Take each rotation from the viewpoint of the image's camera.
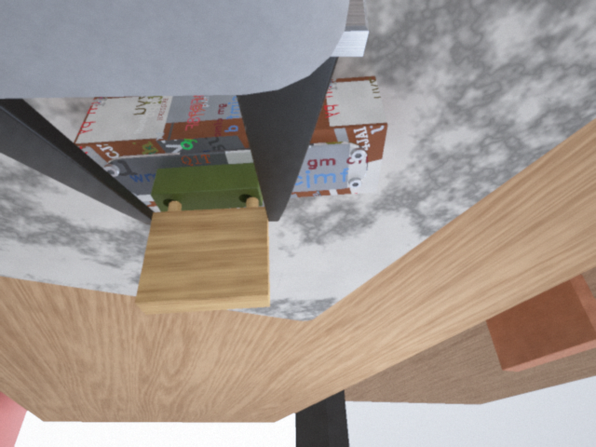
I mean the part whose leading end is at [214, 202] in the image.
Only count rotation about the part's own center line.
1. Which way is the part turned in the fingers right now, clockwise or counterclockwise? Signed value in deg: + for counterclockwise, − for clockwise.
0
